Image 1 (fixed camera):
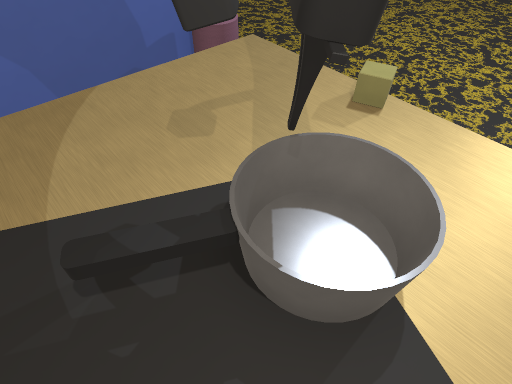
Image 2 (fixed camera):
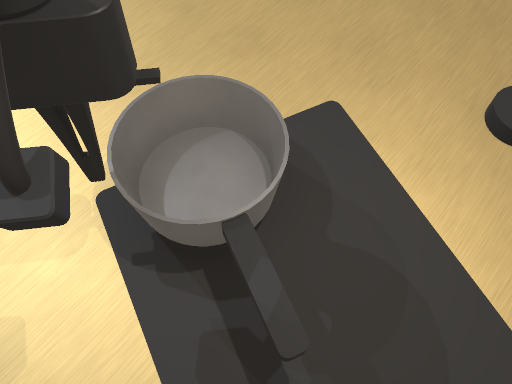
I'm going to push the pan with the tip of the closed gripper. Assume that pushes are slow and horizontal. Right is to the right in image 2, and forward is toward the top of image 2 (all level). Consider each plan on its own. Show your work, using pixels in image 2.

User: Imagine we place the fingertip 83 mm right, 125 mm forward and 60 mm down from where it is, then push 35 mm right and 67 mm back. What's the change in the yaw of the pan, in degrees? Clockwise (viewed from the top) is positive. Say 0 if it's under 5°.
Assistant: Center of mass: (205, 173)
Path: (215, 105) to (249, 159)
Looking along the push, its line passes 47 mm left of the center of mass.
Pushing on the left turns it clockwise.
Answer: 22

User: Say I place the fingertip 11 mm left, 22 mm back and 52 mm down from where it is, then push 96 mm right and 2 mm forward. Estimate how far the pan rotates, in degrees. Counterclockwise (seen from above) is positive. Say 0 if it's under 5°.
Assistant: Center of mass: (205, 173)
Path: (99, 231) to (210, 229)
Looking along the push, its line passes 51 mm right of the center of mass.
Pushing on the right turns it counterclockwise.
Answer: 34

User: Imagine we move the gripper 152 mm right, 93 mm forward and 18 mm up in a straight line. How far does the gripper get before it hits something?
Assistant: Path of the gripper's tip: (98, 179) to (288, 74)
Height above the table: 66 mm to 84 mm
Nothing is in the way.
Answer: All the way

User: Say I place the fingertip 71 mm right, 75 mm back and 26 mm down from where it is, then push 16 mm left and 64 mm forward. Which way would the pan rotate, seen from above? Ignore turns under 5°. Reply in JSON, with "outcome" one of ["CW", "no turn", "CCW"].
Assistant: Center of mass: (205, 173)
Path: (185, 281) to (172, 207)
Looking along the push, its line passes 34 mm left of the center of mass.
Pushing on the left turns it clockwise.
Answer: {"outcome": "CW"}

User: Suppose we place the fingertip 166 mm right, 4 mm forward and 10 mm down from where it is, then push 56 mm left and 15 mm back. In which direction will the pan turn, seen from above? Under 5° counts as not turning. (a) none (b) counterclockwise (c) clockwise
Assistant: Center of mass: (205, 173)
Path: (307, 181) to (237, 197)
Looking along the push, its line passes 48 mm left of the center of mass.
Pushing on the left turns it clockwise.
Answer: c
